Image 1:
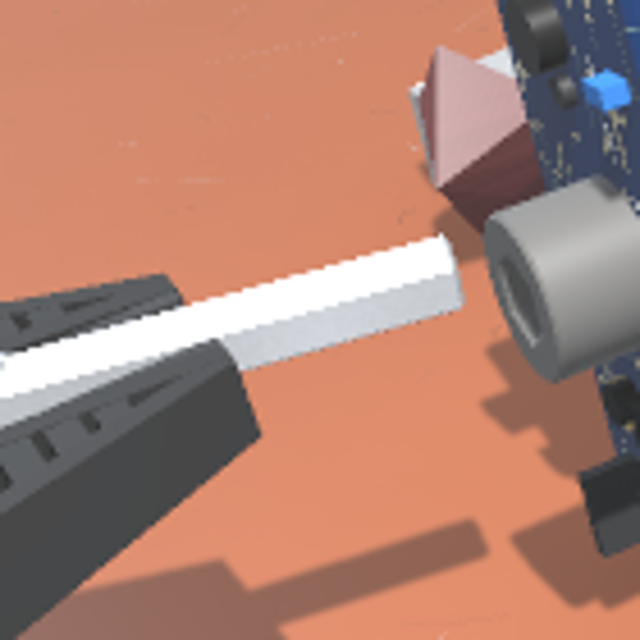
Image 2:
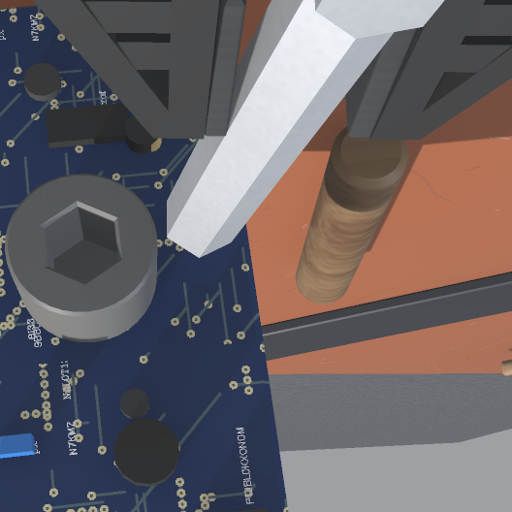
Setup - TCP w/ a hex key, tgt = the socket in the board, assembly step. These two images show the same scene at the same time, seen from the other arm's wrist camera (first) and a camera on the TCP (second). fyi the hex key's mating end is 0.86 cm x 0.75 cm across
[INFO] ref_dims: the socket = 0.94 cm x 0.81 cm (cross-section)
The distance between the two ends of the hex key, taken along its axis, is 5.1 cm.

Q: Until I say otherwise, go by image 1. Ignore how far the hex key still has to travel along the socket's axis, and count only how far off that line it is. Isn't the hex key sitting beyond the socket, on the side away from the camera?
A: Yes
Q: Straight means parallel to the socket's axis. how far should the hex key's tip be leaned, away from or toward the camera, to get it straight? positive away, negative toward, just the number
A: +10°
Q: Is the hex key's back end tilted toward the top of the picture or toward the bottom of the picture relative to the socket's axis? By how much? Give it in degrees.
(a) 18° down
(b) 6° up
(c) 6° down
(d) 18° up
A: b
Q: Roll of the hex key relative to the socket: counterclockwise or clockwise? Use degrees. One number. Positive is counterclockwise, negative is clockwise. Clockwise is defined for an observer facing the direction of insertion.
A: -7
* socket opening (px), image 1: (520, 300)
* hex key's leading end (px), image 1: (456, 271)
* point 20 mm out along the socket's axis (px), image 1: (322, 378)
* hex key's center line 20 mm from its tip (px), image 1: (254, 328)
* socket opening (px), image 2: (81, 242)
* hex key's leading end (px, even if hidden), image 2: (197, 223)
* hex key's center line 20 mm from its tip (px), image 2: (252, 139)
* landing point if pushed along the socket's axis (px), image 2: (196, 229)
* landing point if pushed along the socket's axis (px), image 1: (472, 265)
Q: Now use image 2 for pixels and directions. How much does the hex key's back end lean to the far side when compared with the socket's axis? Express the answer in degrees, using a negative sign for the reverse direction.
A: 0
